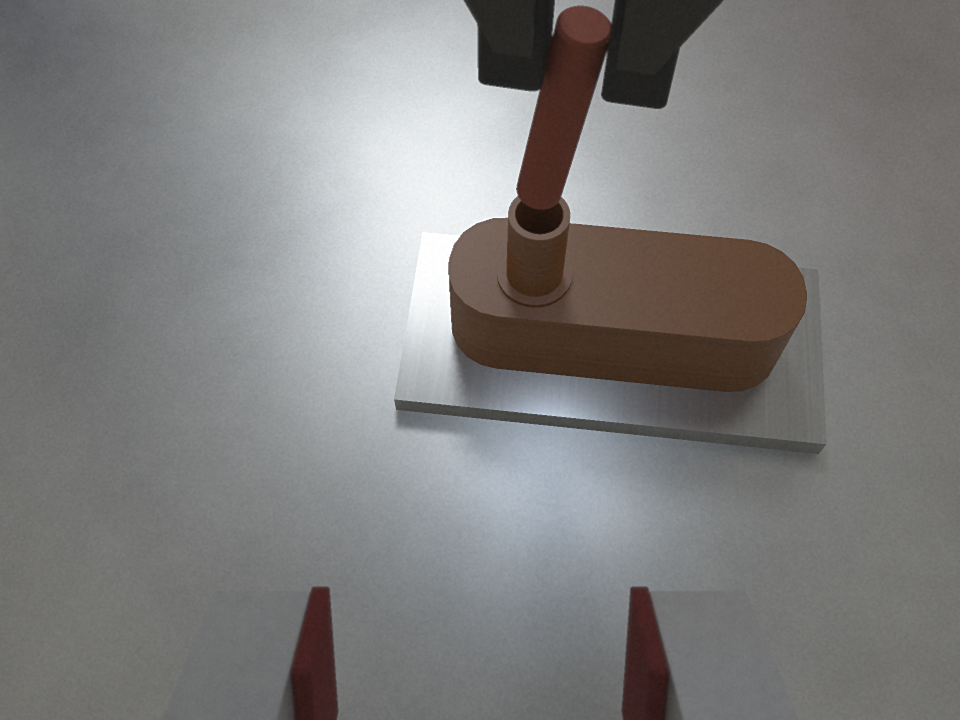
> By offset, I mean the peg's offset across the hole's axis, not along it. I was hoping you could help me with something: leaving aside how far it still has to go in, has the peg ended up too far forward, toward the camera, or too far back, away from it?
forward

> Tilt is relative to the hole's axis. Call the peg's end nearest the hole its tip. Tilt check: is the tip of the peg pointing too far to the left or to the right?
left

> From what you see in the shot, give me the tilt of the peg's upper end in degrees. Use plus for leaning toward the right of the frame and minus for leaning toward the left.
6.9°

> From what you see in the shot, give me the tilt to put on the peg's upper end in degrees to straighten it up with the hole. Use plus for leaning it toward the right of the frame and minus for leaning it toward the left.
-6.9°
